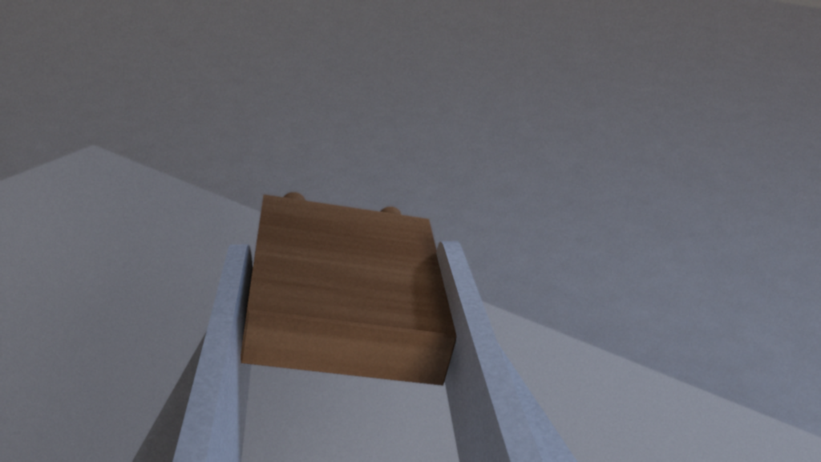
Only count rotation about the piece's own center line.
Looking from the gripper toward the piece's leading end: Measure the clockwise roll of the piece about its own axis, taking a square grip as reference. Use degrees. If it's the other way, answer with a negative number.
10.1
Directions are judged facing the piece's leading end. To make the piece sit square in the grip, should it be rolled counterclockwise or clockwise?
Clockwise
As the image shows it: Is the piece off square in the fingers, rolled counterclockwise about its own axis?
No
